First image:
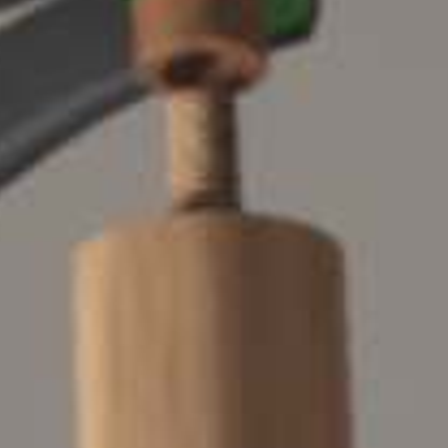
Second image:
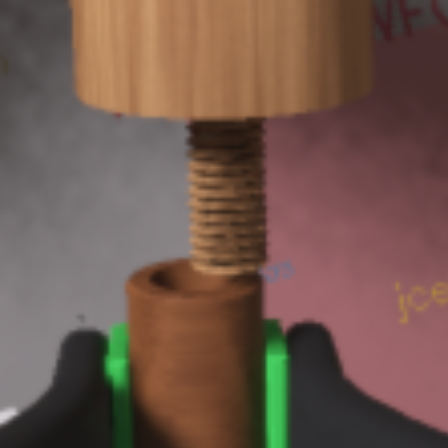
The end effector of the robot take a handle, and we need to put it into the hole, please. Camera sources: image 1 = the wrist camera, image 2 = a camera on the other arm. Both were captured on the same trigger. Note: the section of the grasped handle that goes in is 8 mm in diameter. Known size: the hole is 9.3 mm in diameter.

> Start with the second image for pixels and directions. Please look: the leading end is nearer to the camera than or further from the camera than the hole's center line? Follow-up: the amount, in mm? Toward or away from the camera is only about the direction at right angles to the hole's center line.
Nearer, 1.8 mm
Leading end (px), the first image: (201, 105)
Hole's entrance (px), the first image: (203, 72)
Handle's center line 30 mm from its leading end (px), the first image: (213, 372)
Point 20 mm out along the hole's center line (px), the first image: (210, 252)
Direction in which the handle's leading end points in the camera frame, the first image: [-0.04, -0.98, 0.18]
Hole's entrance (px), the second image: (194, 277)
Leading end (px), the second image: (229, 264)
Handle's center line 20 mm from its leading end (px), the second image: (224, 66)
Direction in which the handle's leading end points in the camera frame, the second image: [0.02, 0.94, 0.35]
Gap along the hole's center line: 1.8 mm
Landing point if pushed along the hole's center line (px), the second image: (229, 281)
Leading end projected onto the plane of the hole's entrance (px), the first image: (201, 90)
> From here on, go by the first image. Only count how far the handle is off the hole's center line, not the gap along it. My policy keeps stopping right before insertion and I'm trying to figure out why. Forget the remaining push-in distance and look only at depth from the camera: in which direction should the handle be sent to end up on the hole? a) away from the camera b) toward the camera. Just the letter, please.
b
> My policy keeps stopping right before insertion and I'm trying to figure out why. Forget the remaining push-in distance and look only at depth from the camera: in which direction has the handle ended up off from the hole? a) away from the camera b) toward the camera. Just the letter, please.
a
